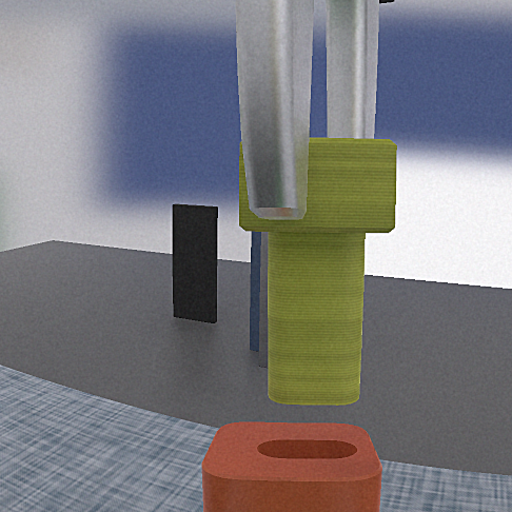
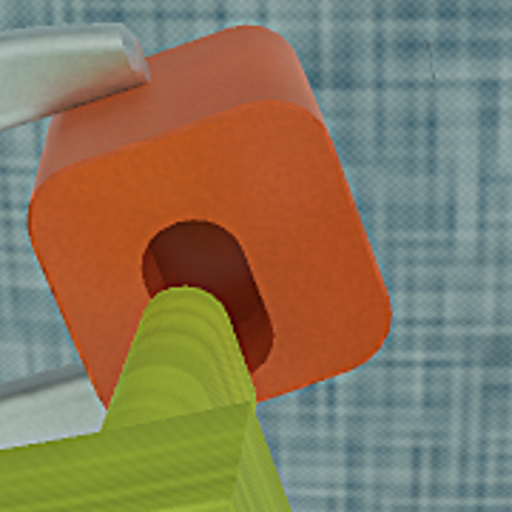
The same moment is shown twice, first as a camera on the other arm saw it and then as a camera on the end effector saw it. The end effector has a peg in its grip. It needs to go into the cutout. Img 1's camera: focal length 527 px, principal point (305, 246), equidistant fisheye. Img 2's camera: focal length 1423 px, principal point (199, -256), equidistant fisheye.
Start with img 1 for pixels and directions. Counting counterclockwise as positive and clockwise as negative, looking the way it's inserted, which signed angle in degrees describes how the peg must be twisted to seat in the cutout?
2.0°
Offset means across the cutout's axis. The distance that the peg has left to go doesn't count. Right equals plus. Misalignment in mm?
1 mm
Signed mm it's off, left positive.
-1 mm
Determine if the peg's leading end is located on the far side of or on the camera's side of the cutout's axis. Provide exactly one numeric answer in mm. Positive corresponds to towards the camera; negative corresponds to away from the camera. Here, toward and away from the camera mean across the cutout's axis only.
2
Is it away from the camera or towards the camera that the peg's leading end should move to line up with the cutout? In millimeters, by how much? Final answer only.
2 mm away
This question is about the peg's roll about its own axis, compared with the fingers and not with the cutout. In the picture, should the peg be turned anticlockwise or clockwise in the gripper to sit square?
clockwise
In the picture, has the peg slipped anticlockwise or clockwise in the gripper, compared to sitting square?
anticlockwise
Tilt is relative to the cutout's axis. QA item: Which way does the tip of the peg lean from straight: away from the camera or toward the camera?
The tip leans 9.1° away from the camera.
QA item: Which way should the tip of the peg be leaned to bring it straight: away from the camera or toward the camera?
The tip should be leaned 9.1° toward the camera.
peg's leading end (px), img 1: (313, 395)
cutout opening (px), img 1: (307, 448)
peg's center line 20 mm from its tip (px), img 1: (315, 295)
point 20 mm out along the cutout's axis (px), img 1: (309, 352)
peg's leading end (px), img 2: (199, 362)
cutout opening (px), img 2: (208, 303)
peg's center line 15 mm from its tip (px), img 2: (179, 438)
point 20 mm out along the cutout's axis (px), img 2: (215, 385)
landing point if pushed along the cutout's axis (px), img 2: (196, 316)
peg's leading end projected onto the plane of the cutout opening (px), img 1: (312, 451)
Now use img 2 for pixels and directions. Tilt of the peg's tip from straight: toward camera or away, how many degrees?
Toward, 2.1°
